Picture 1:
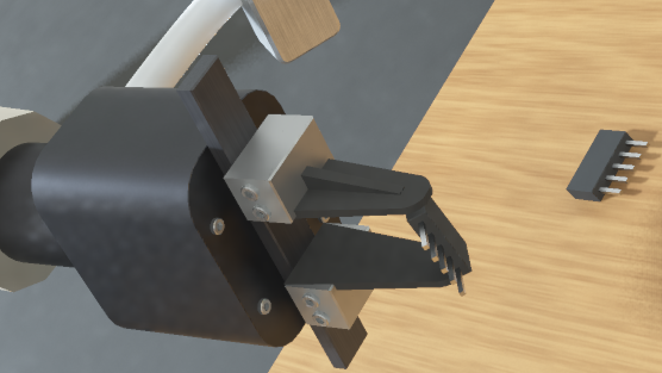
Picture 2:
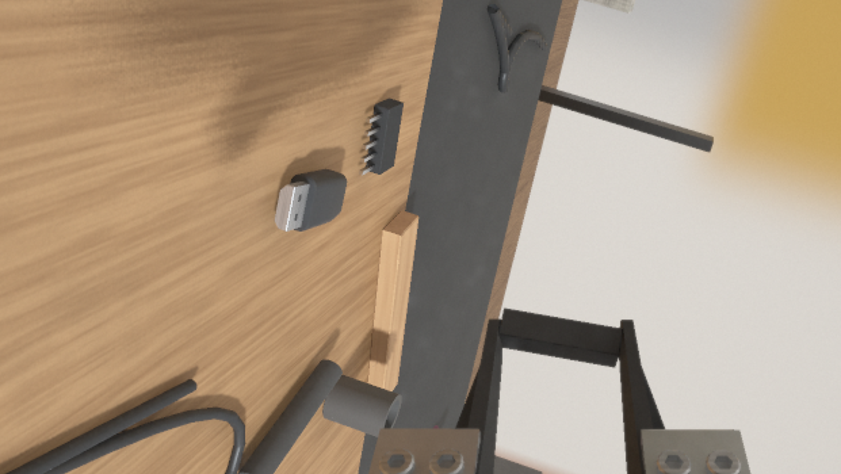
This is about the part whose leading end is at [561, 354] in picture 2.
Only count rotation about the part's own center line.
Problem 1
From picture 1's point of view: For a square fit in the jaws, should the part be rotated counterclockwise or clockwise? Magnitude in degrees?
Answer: Clockwise, 10 deg

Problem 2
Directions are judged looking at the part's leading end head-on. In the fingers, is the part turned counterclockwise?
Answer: Yes

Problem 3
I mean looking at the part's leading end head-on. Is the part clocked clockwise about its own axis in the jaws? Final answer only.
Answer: No

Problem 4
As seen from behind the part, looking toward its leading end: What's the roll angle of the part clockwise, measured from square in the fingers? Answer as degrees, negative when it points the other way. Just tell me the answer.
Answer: 10
